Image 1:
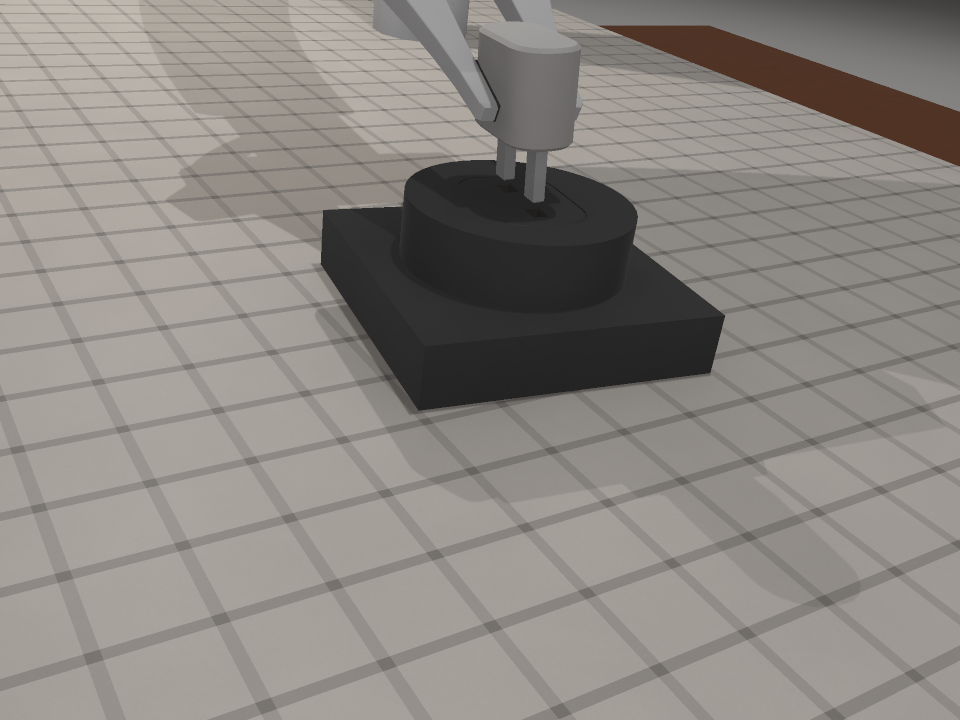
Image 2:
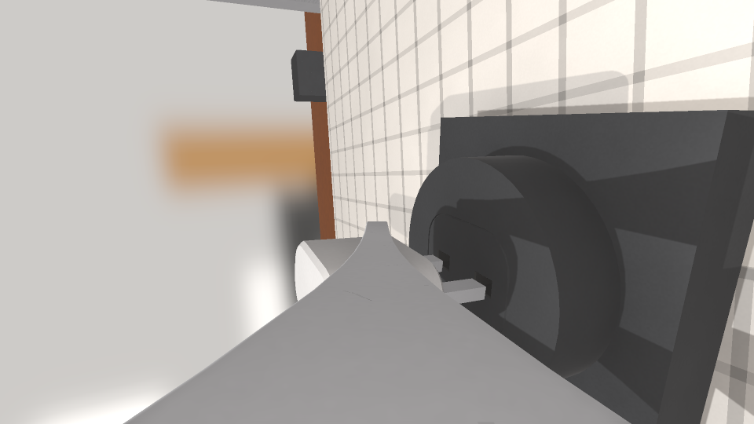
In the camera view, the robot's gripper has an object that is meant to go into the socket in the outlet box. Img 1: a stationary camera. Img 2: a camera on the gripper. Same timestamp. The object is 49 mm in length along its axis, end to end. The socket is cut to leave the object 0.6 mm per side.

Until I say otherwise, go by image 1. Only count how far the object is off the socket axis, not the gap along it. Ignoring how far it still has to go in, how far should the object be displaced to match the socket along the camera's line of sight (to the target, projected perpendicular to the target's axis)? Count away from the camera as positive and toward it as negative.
-1.8 mm
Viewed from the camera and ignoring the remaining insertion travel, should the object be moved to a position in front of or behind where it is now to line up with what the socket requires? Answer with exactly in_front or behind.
in_front
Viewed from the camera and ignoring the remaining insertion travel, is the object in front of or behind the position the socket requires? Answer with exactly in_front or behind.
behind
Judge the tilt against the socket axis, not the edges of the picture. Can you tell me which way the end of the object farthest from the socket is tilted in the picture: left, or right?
Left
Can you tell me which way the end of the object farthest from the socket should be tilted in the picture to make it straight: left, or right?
Right
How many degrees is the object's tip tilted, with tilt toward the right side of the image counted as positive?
4°
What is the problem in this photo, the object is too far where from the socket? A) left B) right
A
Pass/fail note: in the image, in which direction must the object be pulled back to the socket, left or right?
Right
